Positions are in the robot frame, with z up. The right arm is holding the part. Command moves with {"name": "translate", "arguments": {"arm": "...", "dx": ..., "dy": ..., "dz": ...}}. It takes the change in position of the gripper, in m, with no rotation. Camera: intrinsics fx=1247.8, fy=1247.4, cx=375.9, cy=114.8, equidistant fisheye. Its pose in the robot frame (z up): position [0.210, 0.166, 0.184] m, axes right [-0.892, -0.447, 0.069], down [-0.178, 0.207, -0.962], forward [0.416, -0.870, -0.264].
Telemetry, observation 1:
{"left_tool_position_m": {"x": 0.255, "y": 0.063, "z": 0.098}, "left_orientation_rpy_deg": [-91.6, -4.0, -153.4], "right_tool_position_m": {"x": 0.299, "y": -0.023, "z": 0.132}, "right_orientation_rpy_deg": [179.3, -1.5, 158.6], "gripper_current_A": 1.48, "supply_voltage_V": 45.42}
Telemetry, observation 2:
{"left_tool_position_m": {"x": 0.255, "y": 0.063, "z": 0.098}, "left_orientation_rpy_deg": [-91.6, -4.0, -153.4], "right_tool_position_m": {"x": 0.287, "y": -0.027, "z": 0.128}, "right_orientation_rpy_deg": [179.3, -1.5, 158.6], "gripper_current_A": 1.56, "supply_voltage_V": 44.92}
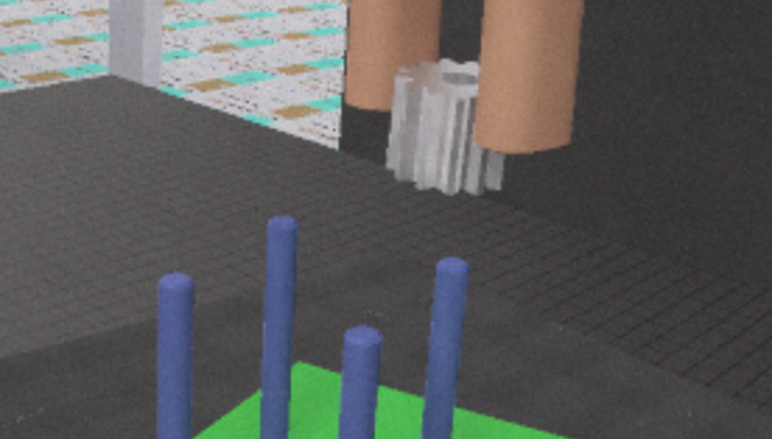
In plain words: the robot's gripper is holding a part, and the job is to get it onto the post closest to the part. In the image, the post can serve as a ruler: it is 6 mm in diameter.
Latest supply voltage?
44.92 V
